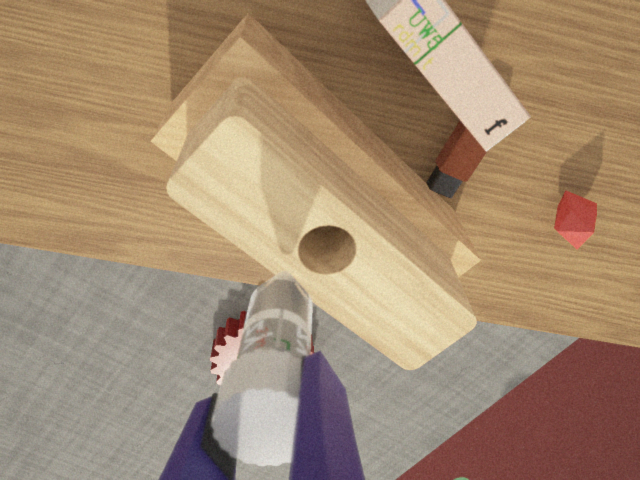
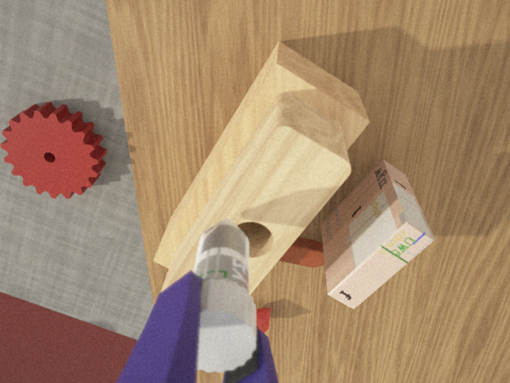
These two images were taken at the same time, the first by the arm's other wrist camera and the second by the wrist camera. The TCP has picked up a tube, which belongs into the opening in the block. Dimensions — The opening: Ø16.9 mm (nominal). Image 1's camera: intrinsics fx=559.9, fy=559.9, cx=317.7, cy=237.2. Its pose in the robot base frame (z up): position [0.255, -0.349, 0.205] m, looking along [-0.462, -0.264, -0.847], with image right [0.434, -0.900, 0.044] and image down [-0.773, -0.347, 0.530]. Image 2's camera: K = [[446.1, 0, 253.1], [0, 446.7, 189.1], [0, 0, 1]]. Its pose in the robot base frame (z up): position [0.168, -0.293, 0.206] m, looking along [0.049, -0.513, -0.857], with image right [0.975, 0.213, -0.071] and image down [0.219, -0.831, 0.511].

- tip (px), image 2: [226, 223]
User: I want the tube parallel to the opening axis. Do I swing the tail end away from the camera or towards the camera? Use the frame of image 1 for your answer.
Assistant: away
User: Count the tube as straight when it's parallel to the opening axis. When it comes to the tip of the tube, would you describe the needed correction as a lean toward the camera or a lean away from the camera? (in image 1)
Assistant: Toward
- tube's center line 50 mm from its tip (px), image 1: [267, 403]
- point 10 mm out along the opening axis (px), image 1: [329, 270]
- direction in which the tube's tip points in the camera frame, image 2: [0.00, -0.44, 0.90]
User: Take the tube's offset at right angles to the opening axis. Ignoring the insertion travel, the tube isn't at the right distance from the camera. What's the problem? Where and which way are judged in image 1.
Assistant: It's too far from the camera.
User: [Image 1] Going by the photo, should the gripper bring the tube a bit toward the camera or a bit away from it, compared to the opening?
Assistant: A bit toward the camera, 5.4 mm.
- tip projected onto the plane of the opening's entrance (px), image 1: [285, 267]
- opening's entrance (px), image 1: [327, 250]
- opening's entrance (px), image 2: [251, 240]
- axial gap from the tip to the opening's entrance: 4.6 mm
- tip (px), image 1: [285, 277]
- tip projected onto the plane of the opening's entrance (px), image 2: [228, 216]
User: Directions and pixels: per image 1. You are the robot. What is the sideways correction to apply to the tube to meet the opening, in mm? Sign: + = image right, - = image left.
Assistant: +12.4 mm
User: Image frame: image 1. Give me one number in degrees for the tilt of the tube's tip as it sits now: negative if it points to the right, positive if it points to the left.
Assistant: -3°
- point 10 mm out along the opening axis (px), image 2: [249, 257]
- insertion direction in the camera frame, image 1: [-0.04, -0.53, 0.85]
